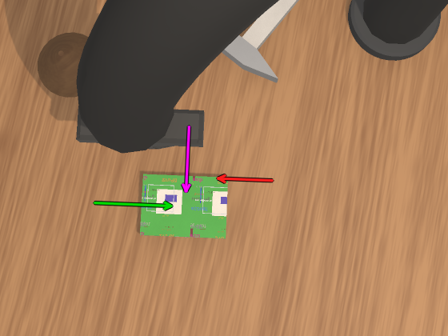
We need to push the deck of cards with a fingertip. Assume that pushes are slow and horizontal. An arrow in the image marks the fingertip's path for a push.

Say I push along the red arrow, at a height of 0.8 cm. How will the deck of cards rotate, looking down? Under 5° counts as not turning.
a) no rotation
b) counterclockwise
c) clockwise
b
